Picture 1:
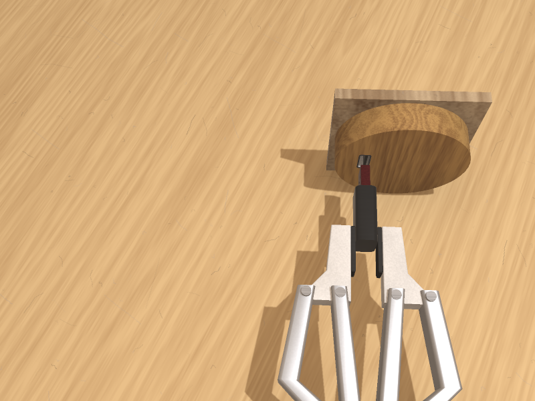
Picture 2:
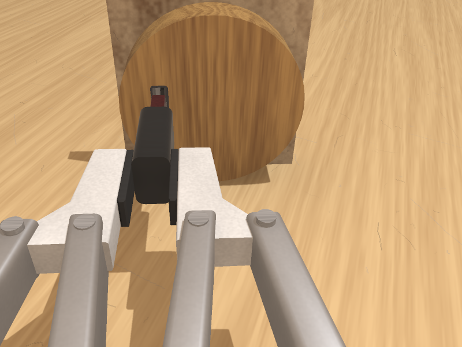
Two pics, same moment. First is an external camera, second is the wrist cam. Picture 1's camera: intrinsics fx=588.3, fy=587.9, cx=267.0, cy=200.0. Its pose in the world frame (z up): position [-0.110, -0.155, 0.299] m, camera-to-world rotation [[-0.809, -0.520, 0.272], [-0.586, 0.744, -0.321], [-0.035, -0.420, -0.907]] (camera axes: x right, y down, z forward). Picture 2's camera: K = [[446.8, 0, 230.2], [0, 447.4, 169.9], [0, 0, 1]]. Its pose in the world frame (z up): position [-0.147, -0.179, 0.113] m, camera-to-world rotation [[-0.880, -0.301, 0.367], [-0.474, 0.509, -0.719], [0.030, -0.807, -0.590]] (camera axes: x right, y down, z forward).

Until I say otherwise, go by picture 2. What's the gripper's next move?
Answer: It's lined up and straight, so guide it straight in.
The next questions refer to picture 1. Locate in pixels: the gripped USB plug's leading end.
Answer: (364, 170)
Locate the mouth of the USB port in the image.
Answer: (363, 161)
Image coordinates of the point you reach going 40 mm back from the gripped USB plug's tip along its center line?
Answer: (365, 245)
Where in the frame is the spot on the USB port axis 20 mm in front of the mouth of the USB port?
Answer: (364, 197)
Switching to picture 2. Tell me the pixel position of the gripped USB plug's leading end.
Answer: (159, 110)
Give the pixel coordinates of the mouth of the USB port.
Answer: (160, 103)
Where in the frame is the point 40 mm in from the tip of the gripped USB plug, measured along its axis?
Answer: (152, 180)
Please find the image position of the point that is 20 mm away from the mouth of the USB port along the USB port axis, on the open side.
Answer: (157, 132)
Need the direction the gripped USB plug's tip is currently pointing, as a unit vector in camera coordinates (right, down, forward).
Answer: [-0.08, -0.59, 0.80]
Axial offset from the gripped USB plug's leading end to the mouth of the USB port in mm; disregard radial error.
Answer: 4.9 mm
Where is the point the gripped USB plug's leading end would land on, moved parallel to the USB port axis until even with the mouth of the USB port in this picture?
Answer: (160, 103)
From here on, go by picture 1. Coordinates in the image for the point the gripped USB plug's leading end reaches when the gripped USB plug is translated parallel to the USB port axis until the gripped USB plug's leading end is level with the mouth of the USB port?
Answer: (363, 161)
